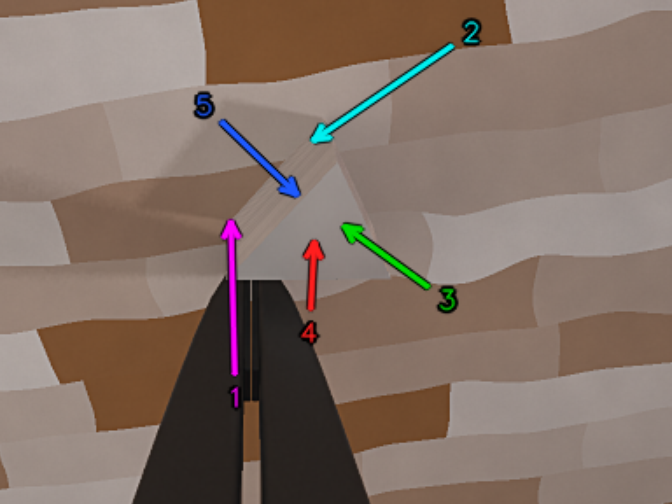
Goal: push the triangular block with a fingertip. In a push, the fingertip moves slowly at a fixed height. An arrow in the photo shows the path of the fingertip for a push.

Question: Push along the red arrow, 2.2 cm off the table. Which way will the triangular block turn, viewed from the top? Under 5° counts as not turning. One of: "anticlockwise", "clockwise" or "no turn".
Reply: no turn
